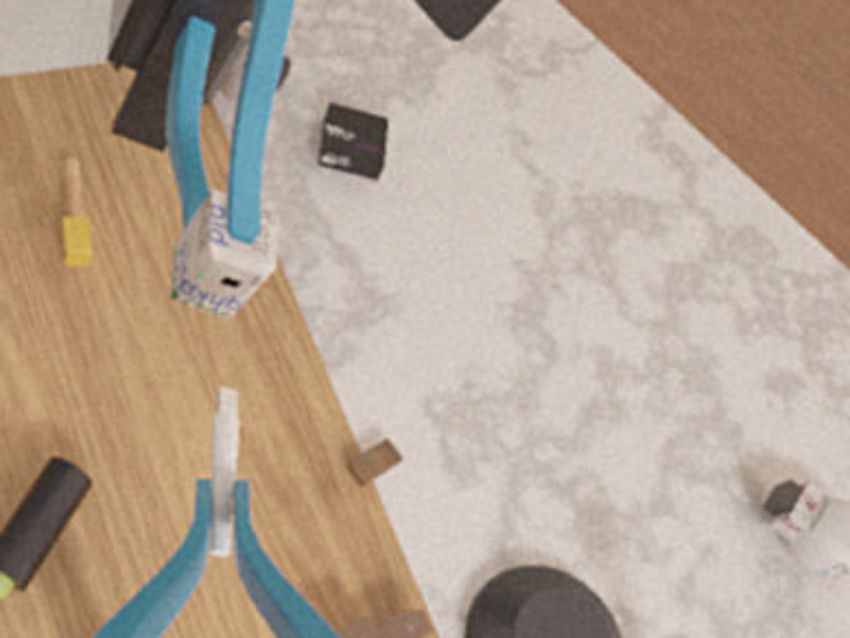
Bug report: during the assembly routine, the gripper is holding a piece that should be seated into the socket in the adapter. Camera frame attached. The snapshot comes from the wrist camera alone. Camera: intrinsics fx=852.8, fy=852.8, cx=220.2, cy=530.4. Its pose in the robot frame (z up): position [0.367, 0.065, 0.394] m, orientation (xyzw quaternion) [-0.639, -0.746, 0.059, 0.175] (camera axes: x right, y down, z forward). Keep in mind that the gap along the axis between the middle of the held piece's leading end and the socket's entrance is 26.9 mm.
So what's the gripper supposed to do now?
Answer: It's lined up and straight, so push it straight in.
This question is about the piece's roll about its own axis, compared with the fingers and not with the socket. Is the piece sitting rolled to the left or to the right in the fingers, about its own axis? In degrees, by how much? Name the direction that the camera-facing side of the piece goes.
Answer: Hard to tell from this view: probably between 19° right and 67° right. I'd look again from closer, or from another side.
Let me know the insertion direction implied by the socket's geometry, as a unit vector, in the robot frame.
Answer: [-1.00, -0.09, -0.01]
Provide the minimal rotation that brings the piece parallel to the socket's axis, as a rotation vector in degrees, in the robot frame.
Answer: [0, 0, 0]
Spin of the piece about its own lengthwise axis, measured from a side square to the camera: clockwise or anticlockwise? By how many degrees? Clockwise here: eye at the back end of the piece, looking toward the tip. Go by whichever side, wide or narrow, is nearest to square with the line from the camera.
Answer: Can't tell exactly from this view: somewhere between 54° clockwise and 5° clockwise. I'd look again from closer, or from another side.
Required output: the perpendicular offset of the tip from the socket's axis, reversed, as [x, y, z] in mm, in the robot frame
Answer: [0.0, 0.0, 0.0]
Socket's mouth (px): [230, 282]
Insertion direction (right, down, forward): [0.04, -0.94, 0.33]
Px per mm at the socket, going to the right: 4.6
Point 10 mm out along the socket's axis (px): [229, 321]
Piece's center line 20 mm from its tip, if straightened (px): [223, 479]
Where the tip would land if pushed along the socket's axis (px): [230, 282]
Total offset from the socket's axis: 0.0 mm
